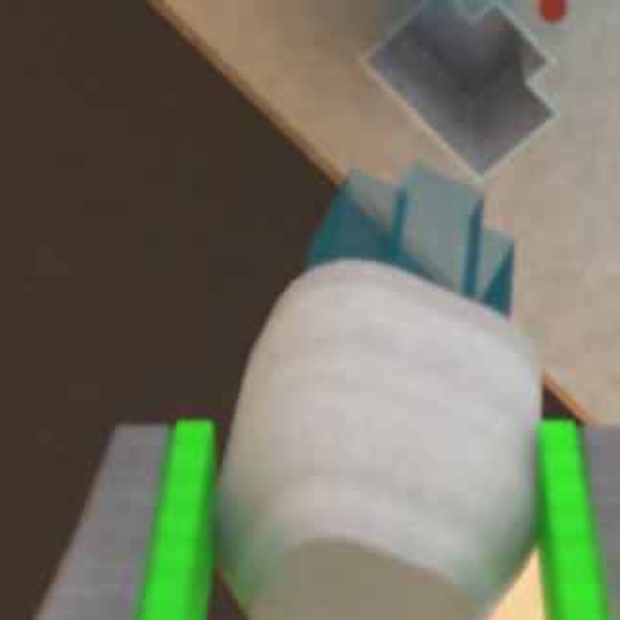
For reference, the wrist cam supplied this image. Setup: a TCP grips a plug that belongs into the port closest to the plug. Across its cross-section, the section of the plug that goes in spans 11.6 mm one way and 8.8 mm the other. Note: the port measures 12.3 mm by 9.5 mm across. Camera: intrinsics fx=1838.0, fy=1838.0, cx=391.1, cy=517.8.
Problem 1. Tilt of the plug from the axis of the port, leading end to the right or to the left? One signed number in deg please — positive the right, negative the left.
5

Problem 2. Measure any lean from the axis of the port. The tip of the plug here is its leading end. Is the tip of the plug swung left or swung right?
It's swung right.

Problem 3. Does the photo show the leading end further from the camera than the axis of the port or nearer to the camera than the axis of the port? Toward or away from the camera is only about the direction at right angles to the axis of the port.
further

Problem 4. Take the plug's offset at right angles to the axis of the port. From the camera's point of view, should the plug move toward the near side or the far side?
Toward the near side.

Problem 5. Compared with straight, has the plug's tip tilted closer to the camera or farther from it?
Closer to the camera.

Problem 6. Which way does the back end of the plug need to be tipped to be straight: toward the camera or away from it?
The back end needs to be tipped toward the camera.

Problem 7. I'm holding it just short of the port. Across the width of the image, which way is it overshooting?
To the left.

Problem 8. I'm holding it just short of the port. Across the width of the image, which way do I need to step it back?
To the right.

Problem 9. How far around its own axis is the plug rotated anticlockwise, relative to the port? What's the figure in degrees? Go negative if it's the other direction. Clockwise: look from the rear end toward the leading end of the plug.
22

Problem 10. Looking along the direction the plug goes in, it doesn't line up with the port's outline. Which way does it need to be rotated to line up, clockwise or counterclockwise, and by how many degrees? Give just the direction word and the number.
clockwise 22

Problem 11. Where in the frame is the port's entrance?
[460, 87]

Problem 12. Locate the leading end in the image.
[412, 241]

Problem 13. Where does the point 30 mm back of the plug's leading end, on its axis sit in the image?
[369, 543]

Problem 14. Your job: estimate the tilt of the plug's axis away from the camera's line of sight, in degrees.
32°

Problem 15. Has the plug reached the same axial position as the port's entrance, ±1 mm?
no

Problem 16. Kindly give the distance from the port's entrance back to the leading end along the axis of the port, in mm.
18 mm

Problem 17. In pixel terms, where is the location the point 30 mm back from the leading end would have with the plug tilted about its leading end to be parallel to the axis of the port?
[417, 503]

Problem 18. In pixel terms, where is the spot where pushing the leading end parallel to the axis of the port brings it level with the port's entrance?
[410, 129]

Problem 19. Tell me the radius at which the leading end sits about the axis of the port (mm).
5 mm
